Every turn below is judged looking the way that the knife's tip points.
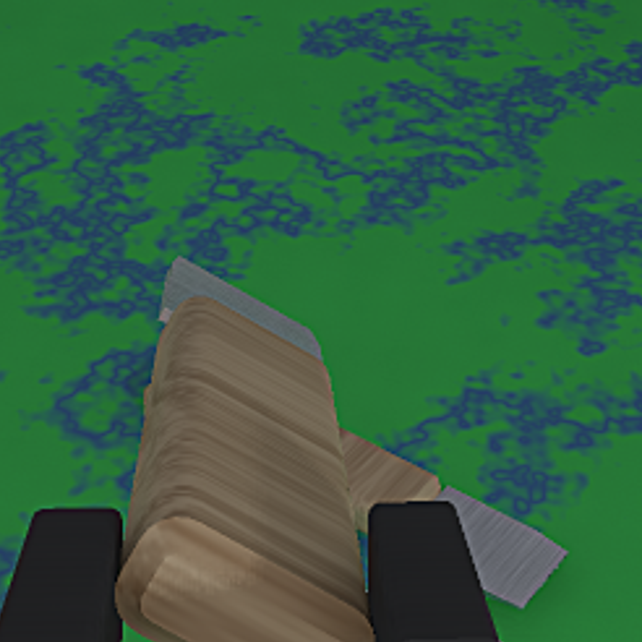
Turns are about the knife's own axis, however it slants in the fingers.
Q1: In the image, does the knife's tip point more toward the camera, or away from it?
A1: away
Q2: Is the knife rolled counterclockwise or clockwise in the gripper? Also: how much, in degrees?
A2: clockwise, 30.1°
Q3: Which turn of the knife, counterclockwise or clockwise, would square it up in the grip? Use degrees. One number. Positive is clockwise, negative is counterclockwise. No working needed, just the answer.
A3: -30.1
